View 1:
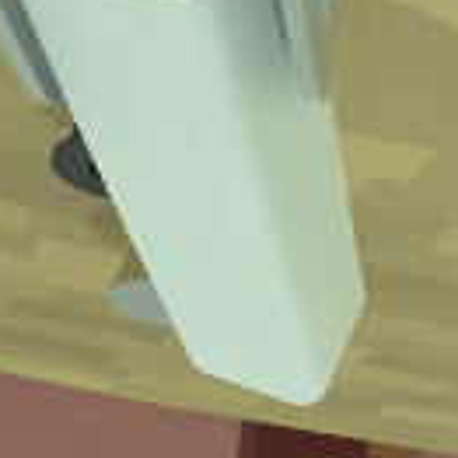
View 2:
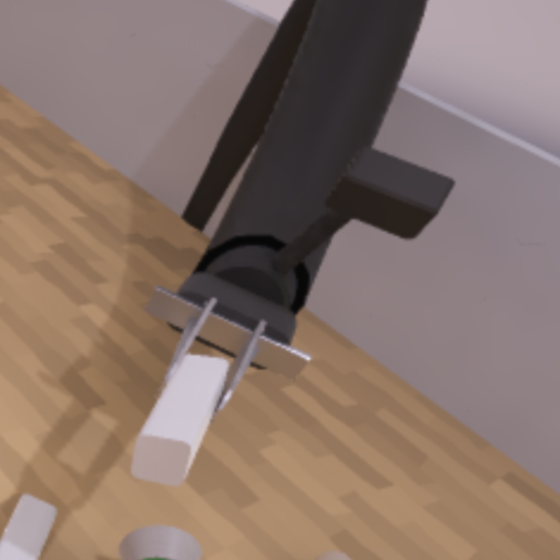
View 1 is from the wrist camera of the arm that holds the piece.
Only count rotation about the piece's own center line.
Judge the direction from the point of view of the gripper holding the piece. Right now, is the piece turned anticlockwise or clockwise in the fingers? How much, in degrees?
clockwise, 19.1°
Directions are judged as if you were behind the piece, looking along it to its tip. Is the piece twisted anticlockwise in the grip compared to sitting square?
no
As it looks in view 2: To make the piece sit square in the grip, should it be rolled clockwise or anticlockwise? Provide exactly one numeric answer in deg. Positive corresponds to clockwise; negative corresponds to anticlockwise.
19.1
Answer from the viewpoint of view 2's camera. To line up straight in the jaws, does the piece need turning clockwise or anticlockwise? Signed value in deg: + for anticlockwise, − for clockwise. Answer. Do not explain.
-19.1
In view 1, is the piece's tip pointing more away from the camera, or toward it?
away
